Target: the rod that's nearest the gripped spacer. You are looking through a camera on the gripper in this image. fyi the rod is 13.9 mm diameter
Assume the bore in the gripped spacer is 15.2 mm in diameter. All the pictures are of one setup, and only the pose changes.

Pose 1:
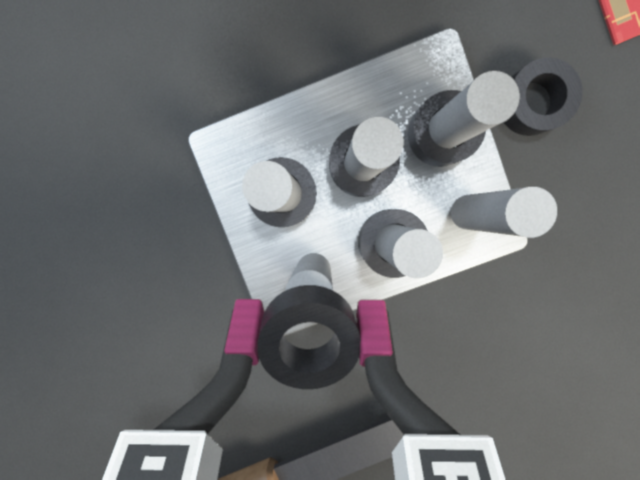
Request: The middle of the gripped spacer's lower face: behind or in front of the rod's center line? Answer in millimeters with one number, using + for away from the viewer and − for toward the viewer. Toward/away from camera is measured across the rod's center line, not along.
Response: 8
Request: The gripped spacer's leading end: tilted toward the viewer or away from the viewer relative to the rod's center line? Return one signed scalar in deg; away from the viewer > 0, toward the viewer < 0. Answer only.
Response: -14

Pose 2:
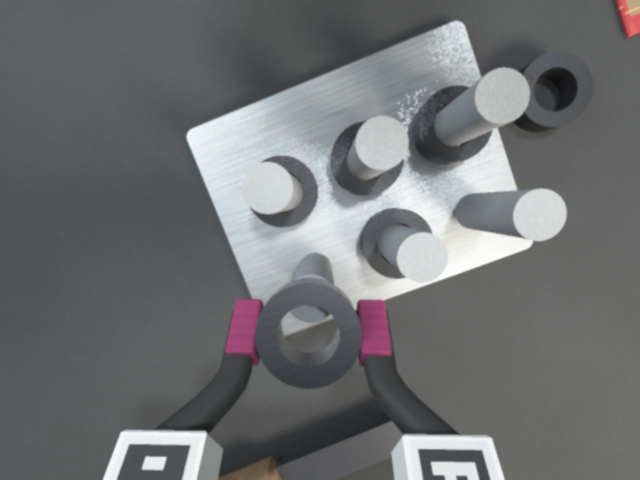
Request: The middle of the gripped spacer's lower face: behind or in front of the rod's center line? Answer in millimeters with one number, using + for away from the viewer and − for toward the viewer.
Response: 6
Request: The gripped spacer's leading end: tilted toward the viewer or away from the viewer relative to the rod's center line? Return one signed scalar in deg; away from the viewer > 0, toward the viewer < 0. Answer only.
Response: 5

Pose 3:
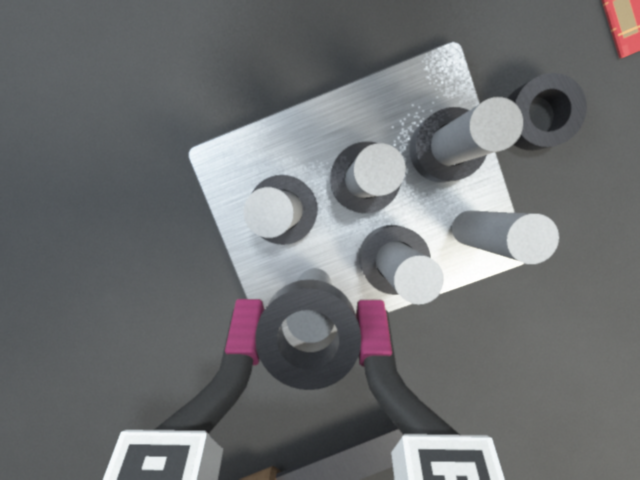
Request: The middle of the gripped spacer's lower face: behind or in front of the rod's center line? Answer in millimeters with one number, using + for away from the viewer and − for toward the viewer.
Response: 0
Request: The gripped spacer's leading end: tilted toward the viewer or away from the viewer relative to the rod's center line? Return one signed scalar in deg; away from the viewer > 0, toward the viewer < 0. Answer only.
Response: 0

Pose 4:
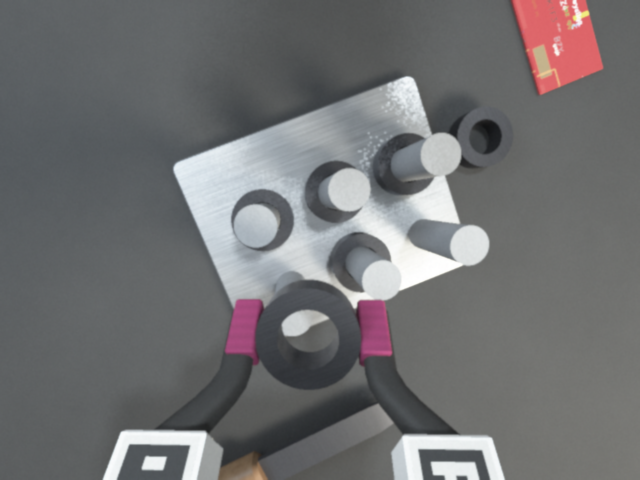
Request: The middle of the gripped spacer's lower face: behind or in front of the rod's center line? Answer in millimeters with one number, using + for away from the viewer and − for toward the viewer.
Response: -5
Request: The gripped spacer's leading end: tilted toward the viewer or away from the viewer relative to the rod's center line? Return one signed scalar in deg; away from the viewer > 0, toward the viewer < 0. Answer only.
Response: 1

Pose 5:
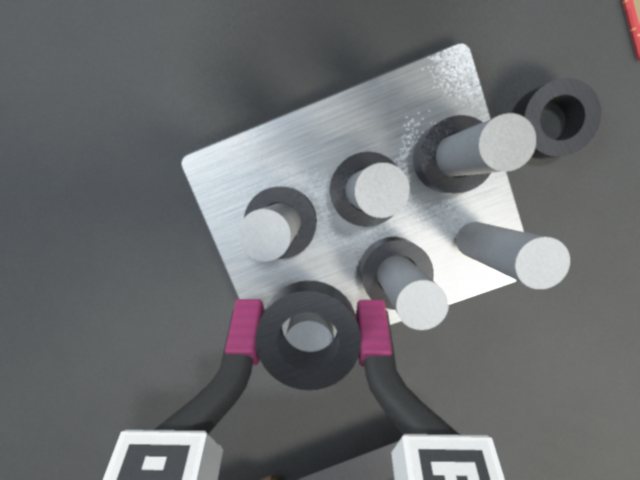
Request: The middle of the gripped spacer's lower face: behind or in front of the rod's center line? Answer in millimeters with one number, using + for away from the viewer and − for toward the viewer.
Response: -6
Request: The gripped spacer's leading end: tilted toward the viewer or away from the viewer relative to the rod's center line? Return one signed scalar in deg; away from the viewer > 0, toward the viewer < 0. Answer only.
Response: 0
